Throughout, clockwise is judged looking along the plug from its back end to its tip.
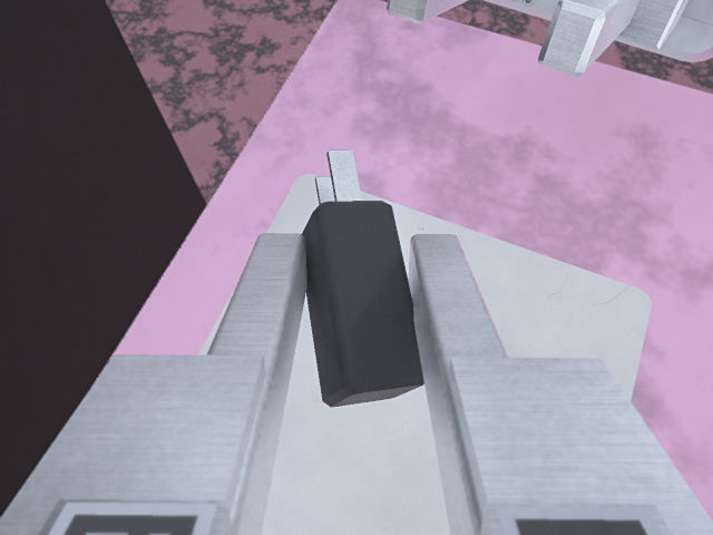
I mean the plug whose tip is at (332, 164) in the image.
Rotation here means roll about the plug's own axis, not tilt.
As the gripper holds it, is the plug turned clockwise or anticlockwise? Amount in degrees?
17 degrees clockwise
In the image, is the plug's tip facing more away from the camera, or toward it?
Away
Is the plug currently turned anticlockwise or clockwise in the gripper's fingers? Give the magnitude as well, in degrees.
17 degrees clockwise
